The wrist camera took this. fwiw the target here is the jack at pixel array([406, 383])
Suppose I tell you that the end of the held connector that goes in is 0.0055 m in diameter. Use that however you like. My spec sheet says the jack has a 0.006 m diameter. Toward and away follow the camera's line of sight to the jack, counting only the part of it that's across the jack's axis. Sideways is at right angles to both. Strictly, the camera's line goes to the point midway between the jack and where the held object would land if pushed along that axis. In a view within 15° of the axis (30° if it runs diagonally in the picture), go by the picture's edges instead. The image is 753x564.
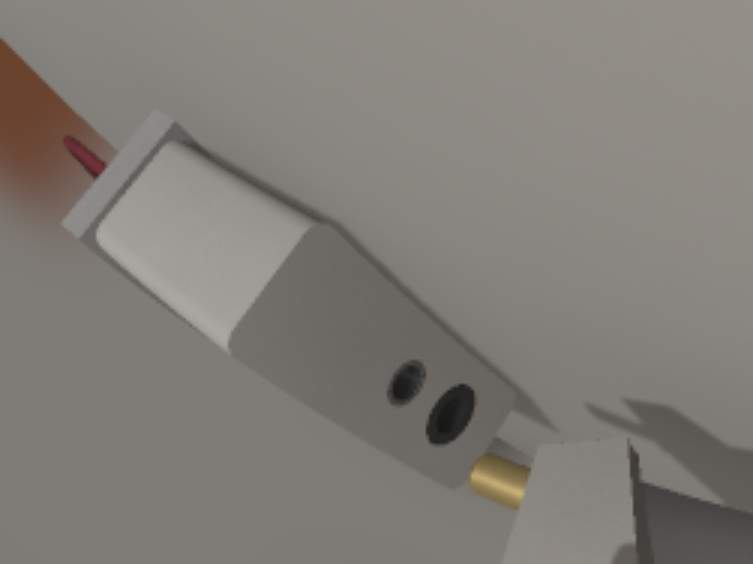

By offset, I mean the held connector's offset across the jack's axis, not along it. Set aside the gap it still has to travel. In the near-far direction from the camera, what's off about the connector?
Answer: It's too near the camera.
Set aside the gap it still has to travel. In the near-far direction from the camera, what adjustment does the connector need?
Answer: Move it farther from the camera.
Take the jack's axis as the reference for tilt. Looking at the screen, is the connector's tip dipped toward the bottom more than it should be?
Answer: Yes
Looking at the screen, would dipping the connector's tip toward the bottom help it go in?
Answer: No
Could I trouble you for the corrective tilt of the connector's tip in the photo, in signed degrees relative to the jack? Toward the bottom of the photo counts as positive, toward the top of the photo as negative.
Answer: -6°
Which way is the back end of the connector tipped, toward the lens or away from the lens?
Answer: Away from the lens
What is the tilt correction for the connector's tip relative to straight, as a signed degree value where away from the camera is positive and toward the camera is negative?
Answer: +4°
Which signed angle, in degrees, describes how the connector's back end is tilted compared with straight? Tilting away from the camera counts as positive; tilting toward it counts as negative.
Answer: +4°
